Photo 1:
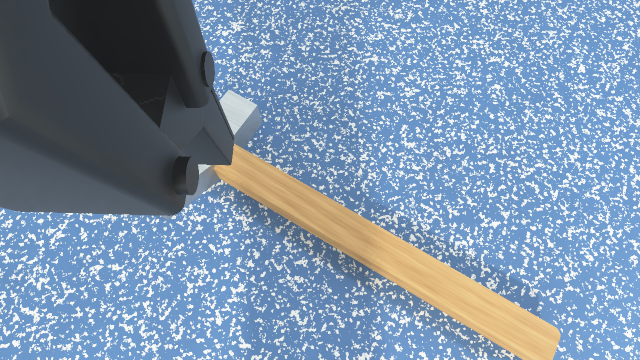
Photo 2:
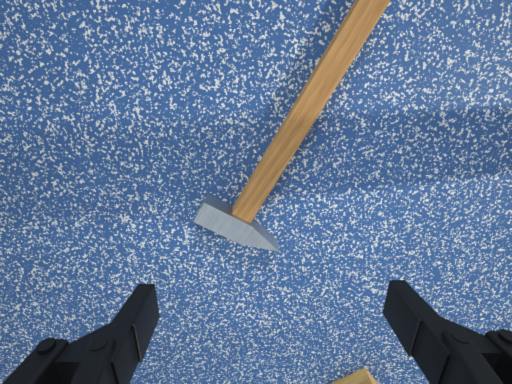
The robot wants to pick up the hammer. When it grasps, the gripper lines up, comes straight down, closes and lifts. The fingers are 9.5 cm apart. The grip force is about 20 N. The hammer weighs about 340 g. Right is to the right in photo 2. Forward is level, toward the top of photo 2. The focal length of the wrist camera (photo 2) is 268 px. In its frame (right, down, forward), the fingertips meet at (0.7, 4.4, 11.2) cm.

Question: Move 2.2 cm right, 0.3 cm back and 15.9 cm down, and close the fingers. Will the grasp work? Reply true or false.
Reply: true

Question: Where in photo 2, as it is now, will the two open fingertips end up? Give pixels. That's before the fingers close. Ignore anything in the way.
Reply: (232, 183) and (329, 182)

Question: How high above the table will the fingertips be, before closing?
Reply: 0.7 cm
